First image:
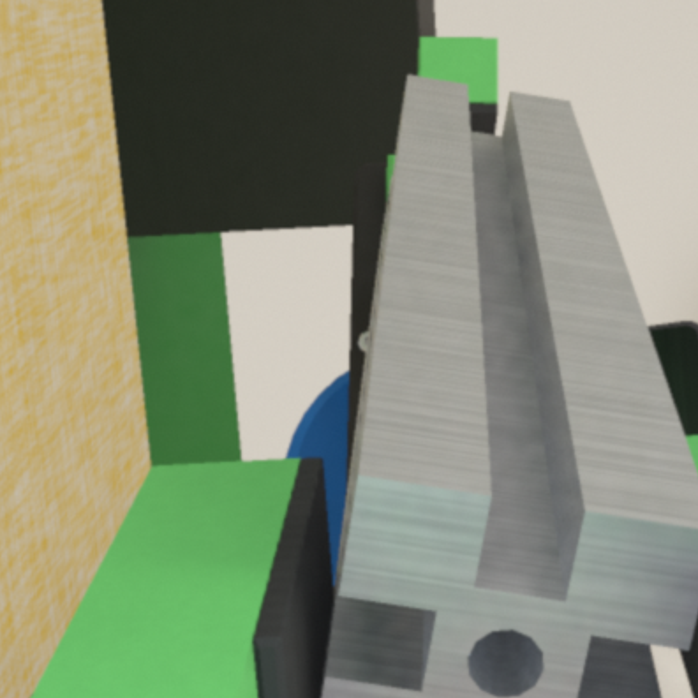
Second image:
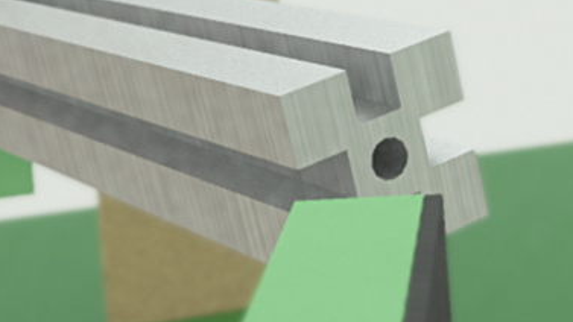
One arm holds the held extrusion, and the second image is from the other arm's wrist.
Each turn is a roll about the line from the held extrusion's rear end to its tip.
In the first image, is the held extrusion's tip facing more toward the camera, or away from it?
Away

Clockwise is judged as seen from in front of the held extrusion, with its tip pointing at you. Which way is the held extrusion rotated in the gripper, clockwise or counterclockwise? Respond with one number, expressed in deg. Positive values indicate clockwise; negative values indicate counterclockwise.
-13.0

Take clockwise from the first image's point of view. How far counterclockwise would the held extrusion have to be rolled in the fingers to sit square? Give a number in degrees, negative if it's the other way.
+13.0

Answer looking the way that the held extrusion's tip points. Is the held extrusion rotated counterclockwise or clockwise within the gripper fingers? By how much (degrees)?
Clockwise, 13.0 degrees

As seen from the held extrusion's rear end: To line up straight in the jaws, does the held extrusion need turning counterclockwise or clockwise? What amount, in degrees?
Counterclockwise, 13.0 degrees
